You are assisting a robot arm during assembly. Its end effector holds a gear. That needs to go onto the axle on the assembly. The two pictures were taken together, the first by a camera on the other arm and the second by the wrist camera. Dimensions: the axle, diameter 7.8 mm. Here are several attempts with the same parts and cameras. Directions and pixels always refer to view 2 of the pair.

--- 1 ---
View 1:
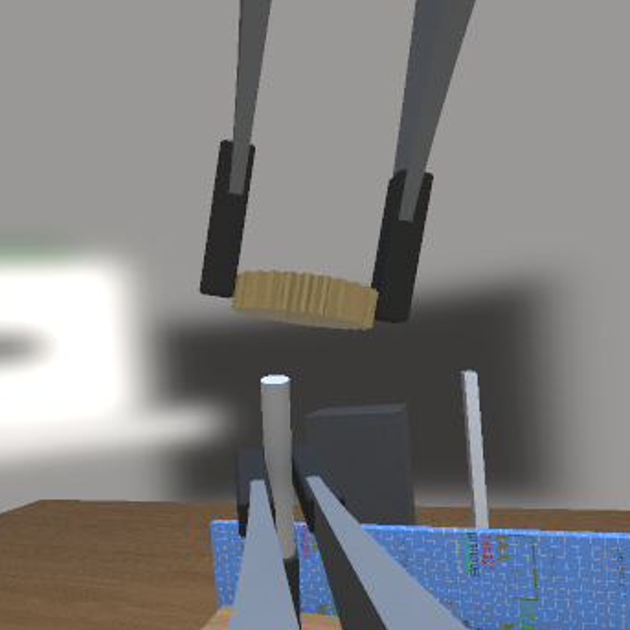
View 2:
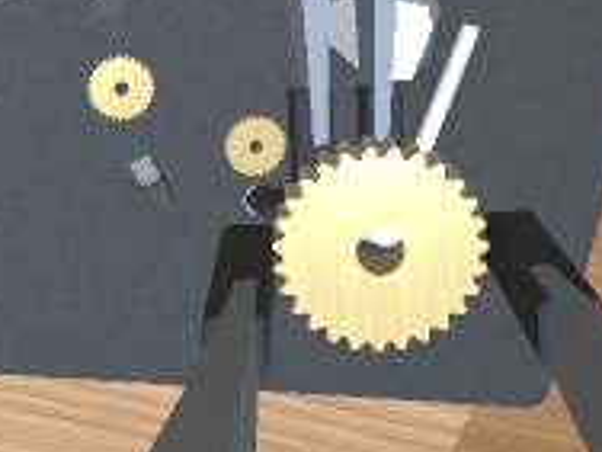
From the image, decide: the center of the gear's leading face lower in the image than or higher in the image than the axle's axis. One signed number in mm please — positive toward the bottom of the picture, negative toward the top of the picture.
1.9
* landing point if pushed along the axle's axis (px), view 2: (351, 228)

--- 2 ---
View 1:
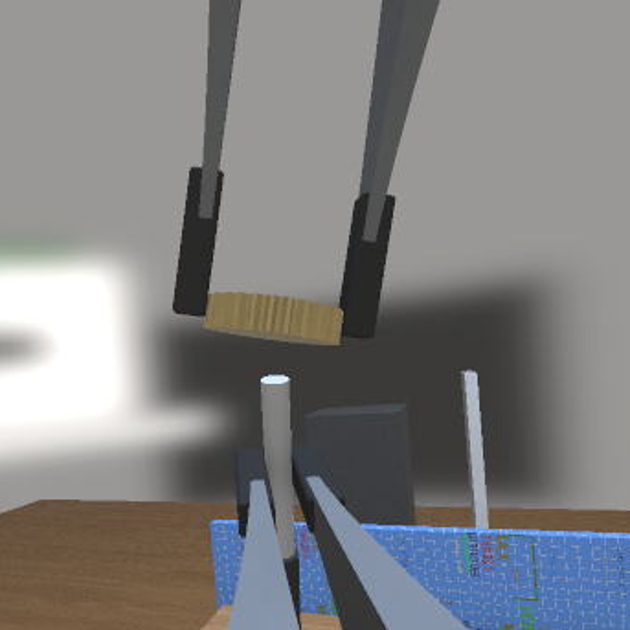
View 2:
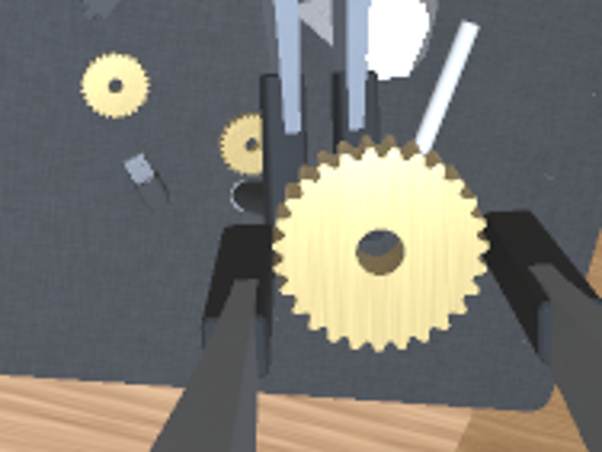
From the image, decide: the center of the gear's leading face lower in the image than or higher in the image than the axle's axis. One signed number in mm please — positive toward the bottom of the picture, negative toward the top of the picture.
2.8
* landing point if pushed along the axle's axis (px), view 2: (358, 230)

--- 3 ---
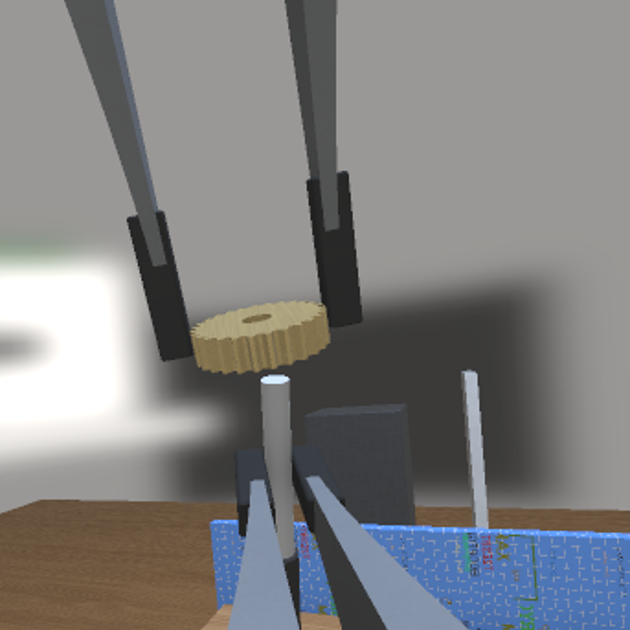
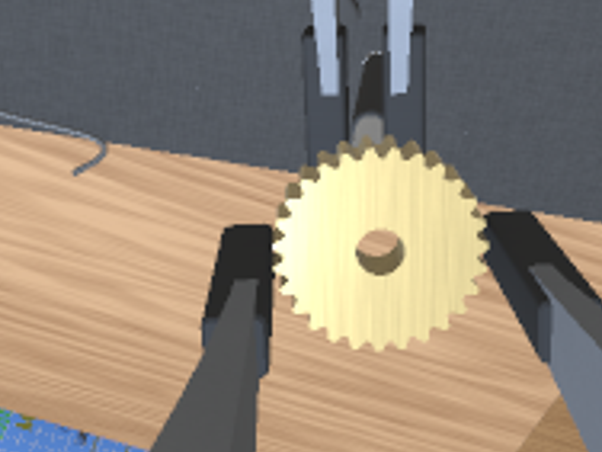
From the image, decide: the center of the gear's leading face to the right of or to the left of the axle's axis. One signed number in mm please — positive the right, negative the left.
3.2
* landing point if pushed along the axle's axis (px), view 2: (377, 218)

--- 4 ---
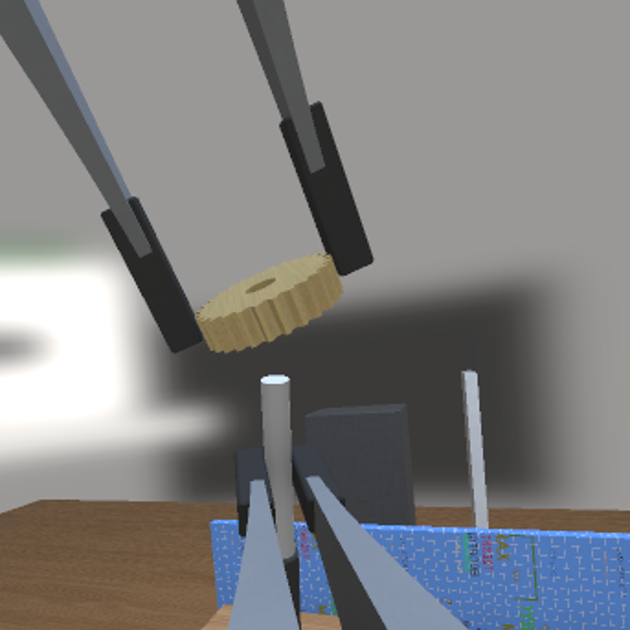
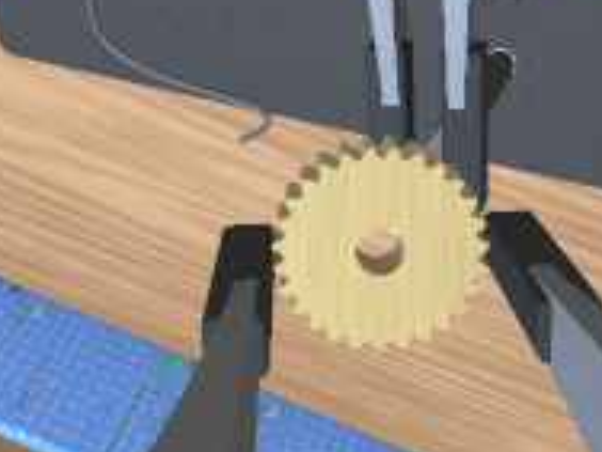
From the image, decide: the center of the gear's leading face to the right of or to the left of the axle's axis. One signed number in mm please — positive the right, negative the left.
-0.3
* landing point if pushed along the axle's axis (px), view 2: (399, 199)

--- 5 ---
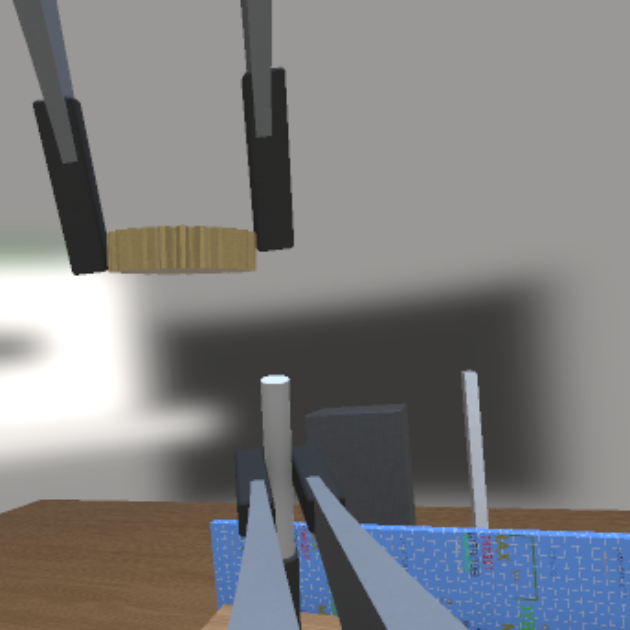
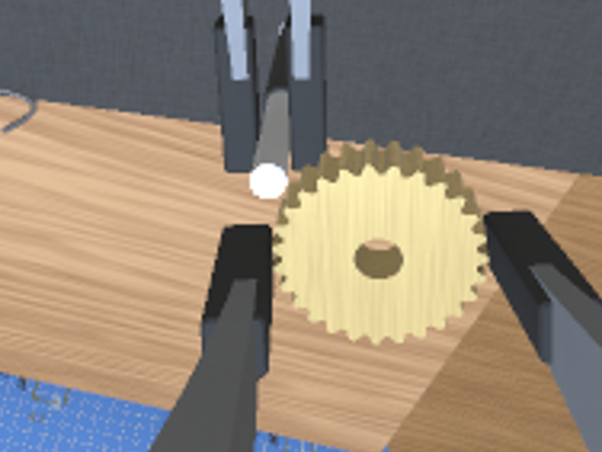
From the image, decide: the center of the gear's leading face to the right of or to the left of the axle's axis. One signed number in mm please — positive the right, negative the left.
21.8
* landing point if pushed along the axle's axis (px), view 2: (370, 168)
